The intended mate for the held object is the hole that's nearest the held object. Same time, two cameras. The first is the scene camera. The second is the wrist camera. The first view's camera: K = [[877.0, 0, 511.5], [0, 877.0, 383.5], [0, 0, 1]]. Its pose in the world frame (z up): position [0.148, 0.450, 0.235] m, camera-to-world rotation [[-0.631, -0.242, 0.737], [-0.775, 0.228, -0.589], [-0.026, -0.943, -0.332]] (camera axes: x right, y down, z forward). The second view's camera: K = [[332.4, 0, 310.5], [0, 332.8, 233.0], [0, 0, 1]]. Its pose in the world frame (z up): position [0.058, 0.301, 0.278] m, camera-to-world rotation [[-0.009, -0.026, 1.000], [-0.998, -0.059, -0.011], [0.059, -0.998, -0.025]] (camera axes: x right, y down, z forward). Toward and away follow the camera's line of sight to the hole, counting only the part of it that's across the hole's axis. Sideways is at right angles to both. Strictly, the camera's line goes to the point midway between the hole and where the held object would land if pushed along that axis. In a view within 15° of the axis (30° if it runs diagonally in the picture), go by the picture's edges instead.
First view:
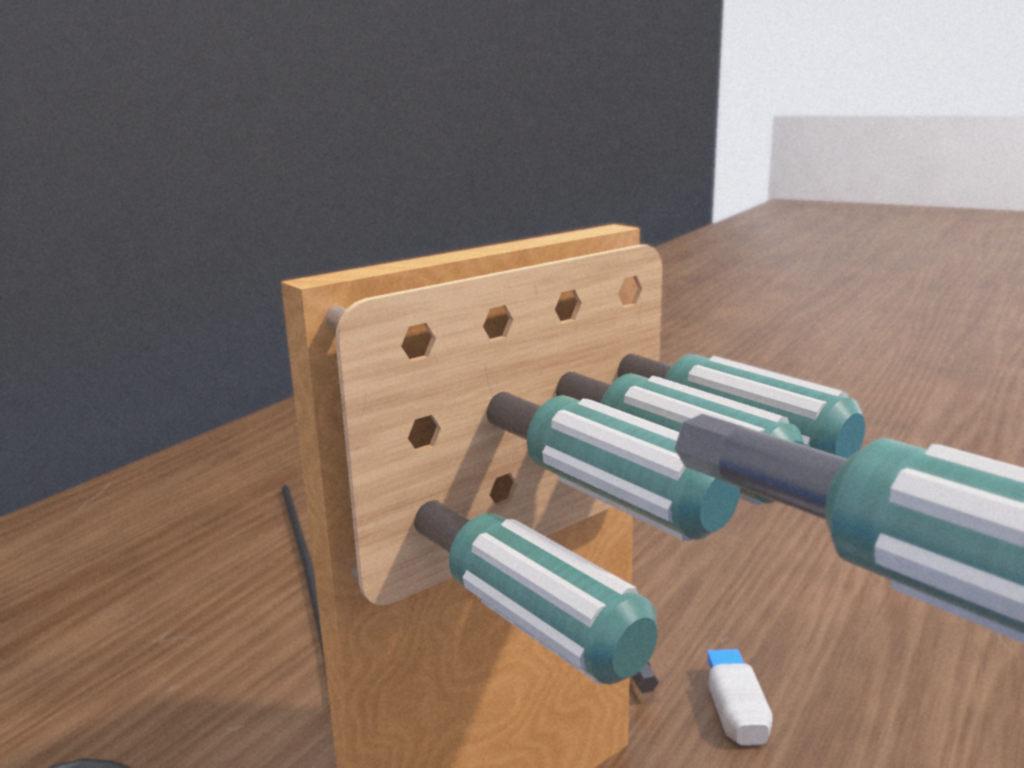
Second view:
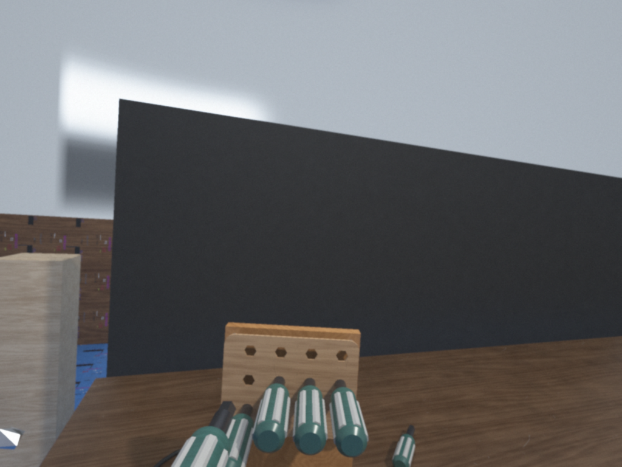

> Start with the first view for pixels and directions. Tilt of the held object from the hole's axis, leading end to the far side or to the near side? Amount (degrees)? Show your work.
If it were straight, the held object would be seen about 55° from end-on
It's seen about 53° from end-on
Its rear end leans 55 - 53 = 2° to the near side, so its leading end points to the far side
=> Far side, 2°

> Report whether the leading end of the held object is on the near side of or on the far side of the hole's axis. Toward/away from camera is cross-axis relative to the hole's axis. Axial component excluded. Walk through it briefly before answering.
The first view: leading end at [690, 439], hole at [418, 342]
The second view: leading end at [227, 408], hole at [250, 351]
Let g be the gap along the axis, d the offset away from the first view's camera, and s the offset downward in the first view
s ≈ -0.8 mm
In the first view it looks 49.5 mm out along the axis: 0.59 g + 0.81 d = 49.5
In the second view it looks 1.8 mm across the axis (right is positive): 0.99 d - 0.13 s = 1.8
Solving: g = 81.5 mm, d = 1.7 mm
=> Far side

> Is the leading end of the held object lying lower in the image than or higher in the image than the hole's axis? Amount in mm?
Higher, 0.8 mm

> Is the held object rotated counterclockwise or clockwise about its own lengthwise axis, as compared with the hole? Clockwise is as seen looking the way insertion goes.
Counterclockwise

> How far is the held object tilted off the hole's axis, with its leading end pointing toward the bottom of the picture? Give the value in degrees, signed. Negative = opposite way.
1
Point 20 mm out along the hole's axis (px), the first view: [468, 360]
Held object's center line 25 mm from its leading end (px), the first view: [818, 483]
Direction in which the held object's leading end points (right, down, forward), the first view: [-0.62, -0.22, 0.75]
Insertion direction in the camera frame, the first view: [-0.63, -0.24, 0.74]
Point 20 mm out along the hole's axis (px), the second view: [245, 361]
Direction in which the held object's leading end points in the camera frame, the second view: [0.00, 0.00, 1.00]
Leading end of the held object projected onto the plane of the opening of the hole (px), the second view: [252, 351]
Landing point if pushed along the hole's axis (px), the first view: [425, 341]

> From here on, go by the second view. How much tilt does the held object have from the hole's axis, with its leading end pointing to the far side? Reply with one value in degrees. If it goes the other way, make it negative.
1
